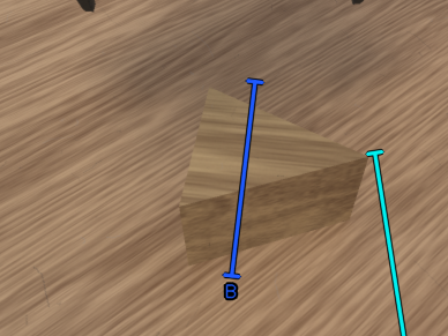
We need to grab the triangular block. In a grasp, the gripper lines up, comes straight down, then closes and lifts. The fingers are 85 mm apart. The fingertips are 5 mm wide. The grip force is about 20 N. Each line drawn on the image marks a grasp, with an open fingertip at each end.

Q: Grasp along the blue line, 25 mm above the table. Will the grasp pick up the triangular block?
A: Yes
